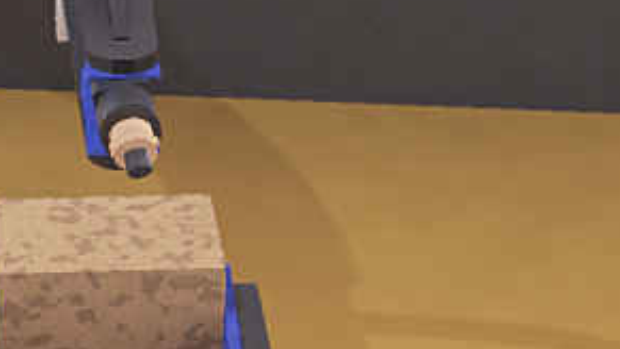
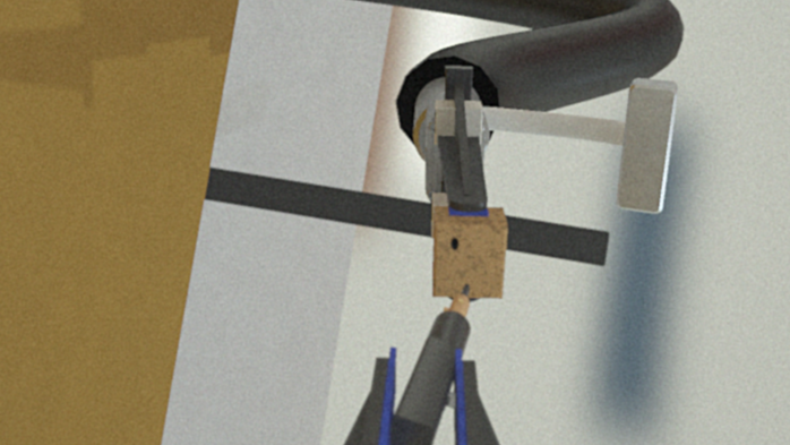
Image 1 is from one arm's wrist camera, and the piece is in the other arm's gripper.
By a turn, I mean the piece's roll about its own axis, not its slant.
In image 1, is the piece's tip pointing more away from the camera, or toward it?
Toward

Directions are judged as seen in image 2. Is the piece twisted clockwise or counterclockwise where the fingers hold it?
Clockwise

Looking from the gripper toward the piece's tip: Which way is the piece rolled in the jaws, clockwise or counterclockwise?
Clockwise

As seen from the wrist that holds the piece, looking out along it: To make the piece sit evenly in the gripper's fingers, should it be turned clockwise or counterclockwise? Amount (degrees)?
11 degrees counterclockwise
